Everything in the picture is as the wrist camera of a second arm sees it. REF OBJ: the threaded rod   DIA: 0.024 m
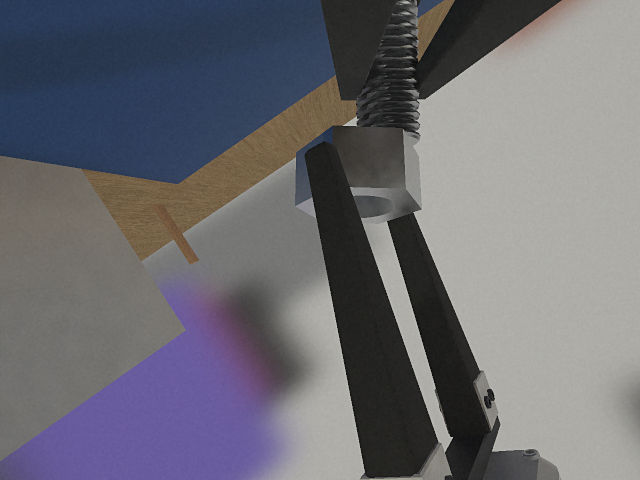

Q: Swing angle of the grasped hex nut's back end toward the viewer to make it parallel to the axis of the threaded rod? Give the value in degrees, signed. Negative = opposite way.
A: -13

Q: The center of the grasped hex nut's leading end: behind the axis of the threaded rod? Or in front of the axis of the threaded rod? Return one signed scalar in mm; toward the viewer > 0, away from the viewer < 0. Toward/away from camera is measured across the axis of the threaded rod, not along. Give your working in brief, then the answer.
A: Leading end at (358, 153), threaded rod at (388, 143)
Gap along the axis ≈ 4.7 mm
Pushed straight on, it lands at (357, 140)
Its miss has a component of 4.6 px toward the viewer
Scale that way ≈ 0.7 px/mm
Offset = 4.6 / 0.7 = 6.6 mm
=> +6.6

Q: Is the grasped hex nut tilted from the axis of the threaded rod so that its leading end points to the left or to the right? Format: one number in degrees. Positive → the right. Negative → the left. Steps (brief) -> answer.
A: Leading end at (358, 153)
20 mm back along its center line: (359, 206)
If it were straight, that would be at (359, 209)
The difference has a component of 0.4 px to the right
At about 2.85 px/mm, that's 0.4 / 2.85 = 0.1 mm
Its back end leans asin(0.1 / 20) = 0° that way
=> 0
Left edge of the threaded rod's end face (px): (358, 145)
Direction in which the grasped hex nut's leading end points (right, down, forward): [0.00, -0.97, 0.24]
